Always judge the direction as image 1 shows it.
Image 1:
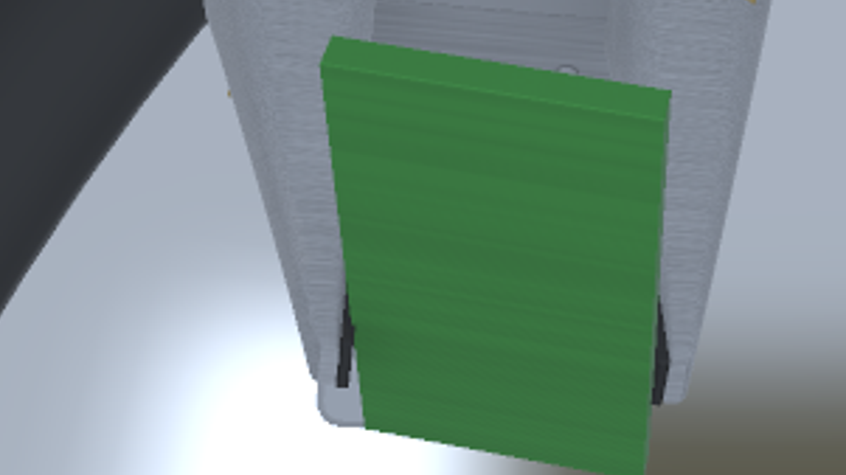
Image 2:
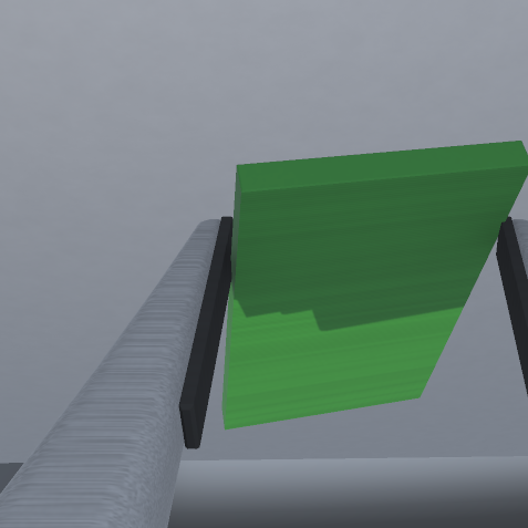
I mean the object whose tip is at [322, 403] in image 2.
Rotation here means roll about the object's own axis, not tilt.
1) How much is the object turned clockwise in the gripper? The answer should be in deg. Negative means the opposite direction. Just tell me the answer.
+13
